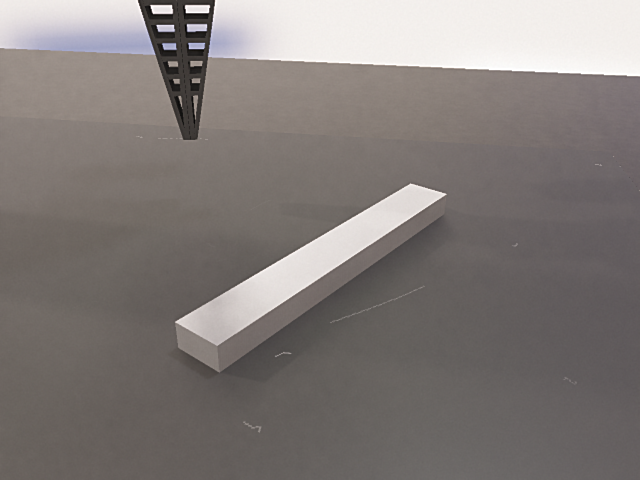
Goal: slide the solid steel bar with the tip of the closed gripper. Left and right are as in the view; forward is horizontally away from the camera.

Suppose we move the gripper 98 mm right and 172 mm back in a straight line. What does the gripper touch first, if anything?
Nothing
